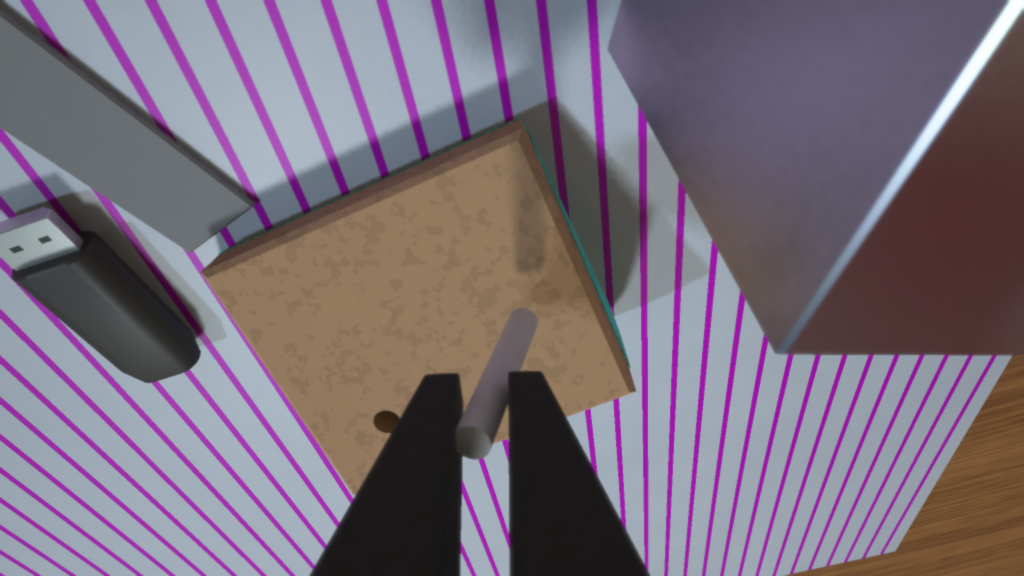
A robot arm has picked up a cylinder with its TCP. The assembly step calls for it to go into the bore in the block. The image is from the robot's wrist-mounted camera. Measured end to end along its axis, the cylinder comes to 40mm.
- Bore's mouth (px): (386, 421)
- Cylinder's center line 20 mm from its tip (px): (501, 374)
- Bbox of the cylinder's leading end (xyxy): [508, 307, 537, 334]
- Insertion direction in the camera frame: [0.00, -0.41, 0.91]
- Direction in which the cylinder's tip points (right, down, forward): [0.21, -0.41, 0.89]
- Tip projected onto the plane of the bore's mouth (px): (522, 305)

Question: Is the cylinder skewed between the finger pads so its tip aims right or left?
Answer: Right

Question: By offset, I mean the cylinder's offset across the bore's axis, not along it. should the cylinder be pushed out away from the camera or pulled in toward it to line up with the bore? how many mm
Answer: pushed out away from the camera, 33.4 mm

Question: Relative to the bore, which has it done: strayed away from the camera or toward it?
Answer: toward

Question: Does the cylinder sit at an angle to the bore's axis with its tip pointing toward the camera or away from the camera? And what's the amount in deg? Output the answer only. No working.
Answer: Toward, 2°

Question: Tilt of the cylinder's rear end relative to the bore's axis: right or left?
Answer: Left
